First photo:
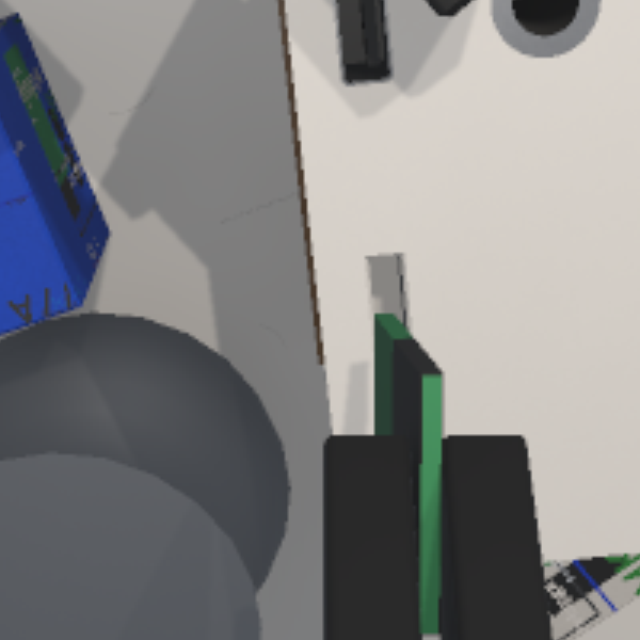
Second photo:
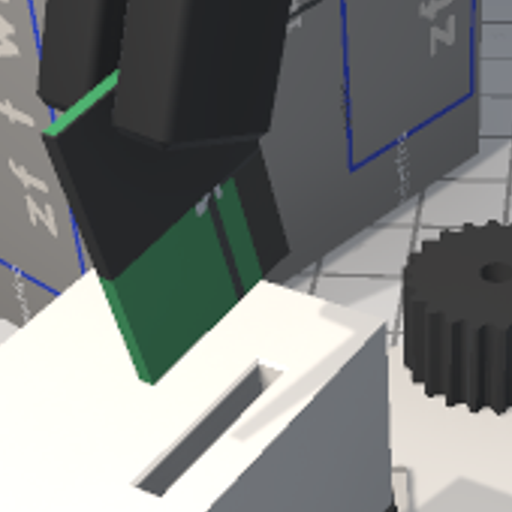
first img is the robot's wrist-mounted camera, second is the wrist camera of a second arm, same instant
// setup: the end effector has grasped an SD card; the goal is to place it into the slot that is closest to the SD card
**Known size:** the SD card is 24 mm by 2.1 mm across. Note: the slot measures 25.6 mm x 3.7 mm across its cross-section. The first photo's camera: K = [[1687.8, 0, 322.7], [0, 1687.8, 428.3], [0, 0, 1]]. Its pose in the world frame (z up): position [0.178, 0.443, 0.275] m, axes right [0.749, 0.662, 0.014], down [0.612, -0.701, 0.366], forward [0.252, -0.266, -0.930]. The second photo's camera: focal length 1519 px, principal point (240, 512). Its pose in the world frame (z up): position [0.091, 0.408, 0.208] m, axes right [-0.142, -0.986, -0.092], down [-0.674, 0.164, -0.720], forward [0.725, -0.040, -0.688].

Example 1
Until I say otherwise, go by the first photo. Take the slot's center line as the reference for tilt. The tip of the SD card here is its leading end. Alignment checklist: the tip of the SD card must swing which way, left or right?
right
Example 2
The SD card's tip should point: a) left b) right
b
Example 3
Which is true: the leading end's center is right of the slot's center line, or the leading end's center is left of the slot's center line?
Left
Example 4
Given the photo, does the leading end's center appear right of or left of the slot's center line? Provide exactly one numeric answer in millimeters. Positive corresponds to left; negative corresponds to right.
+2.2
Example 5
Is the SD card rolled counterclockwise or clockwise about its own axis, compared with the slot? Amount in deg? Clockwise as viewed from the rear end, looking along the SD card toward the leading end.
Clockwise, 6 deg
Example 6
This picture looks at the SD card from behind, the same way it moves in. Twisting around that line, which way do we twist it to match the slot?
Counterclockwise.
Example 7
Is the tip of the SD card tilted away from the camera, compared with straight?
Yes
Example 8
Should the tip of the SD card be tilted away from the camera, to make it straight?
No
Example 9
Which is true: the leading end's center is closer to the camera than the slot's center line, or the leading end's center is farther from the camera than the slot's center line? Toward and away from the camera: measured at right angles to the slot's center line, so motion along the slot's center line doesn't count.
Farther
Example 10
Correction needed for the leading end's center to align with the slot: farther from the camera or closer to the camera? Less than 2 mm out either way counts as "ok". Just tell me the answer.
ok
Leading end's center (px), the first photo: (383, 425)
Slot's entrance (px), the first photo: (394, 365)
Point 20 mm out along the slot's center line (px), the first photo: (405, 428)
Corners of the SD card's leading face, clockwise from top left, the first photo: (373, 313), (393, 313), (392, 533), (373, 533)
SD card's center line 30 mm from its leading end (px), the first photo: (427, 501)
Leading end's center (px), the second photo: (217, 315)
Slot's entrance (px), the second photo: (211, 424)
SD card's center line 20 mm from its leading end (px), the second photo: (166, 167)
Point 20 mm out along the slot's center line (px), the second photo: (192, 285)
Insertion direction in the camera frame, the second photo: [0.09, 0.72, 0.69]
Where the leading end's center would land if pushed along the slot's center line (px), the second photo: (231, 425)
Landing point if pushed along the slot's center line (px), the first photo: (376, 374)
